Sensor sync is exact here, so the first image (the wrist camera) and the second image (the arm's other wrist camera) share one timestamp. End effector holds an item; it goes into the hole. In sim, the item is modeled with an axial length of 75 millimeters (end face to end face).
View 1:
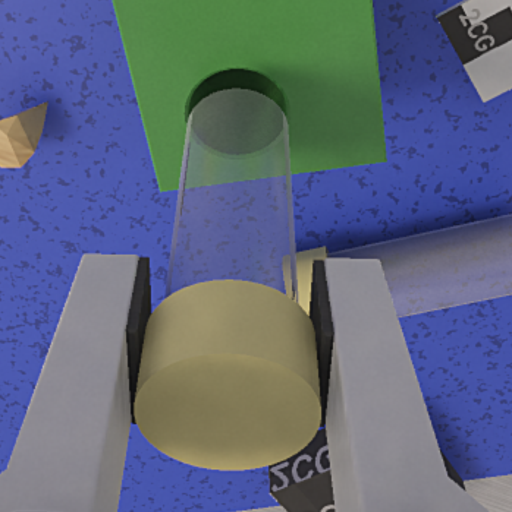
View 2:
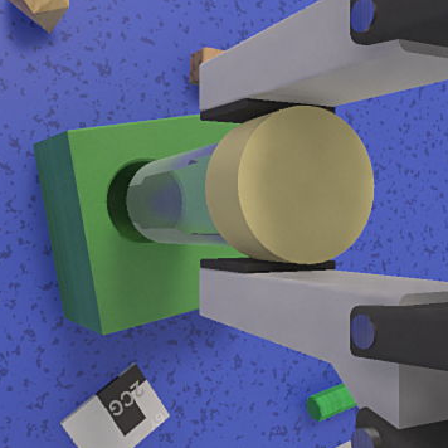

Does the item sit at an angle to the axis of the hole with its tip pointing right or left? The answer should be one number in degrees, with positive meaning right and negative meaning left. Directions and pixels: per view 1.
1
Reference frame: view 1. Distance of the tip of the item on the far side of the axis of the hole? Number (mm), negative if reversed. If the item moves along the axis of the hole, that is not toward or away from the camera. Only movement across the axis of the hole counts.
-1.6
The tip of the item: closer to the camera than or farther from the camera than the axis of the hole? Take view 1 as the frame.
Closer
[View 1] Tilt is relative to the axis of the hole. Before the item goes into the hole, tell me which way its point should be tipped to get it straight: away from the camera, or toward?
Away
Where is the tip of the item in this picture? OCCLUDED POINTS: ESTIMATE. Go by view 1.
[237, 128]
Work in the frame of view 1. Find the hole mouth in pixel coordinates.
[237, 114]
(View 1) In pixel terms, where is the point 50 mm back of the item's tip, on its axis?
[231, 290]
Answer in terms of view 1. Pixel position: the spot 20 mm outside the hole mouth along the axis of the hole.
[237, 158]
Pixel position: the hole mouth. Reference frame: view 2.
[146, 202]
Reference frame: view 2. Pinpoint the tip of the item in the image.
[165, 201]
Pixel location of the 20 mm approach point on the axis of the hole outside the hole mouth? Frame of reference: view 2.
[176, 200]
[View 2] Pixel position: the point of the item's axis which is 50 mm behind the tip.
[245, 192]
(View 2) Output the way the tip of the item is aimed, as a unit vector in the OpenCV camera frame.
[-0.38, 0.01, 0.92]
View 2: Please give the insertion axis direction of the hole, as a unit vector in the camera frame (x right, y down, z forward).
[-0.47, 0.00, 0.88]
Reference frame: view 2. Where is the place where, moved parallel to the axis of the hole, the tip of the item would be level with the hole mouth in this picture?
[151, 202]
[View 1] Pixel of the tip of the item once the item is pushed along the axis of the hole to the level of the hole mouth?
[237, 109]
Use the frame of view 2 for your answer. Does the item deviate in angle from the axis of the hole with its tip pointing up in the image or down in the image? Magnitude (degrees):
Down, 1°
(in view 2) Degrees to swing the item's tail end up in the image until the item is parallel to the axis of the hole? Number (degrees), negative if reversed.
-1
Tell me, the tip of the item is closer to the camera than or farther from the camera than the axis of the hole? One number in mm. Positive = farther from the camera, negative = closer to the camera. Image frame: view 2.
1.6
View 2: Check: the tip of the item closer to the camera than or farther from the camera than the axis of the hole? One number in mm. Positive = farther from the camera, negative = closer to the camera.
1.6
